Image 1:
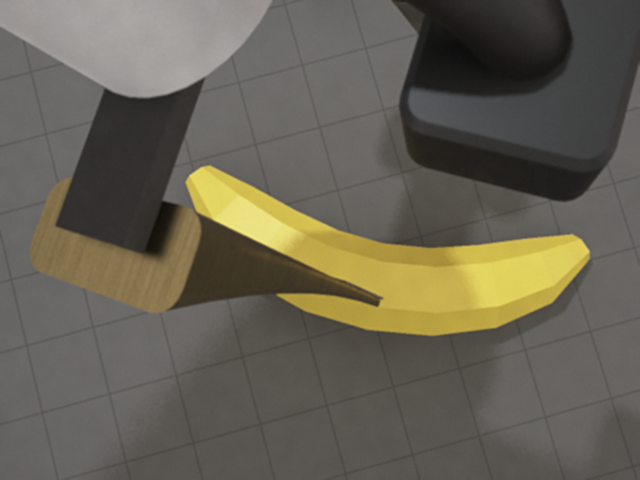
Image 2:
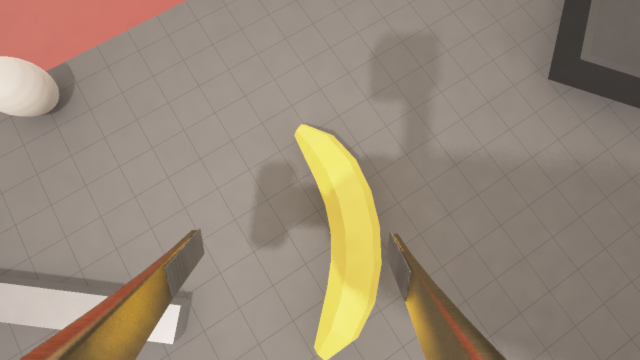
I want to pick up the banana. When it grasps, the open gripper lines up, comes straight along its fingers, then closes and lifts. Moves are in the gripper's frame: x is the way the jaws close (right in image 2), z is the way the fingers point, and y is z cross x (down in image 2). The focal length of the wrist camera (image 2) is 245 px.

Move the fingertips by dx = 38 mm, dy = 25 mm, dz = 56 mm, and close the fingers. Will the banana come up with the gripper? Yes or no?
Yes

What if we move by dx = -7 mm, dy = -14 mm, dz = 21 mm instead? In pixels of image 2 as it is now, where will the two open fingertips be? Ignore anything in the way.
[202, 196] and [368, 199]
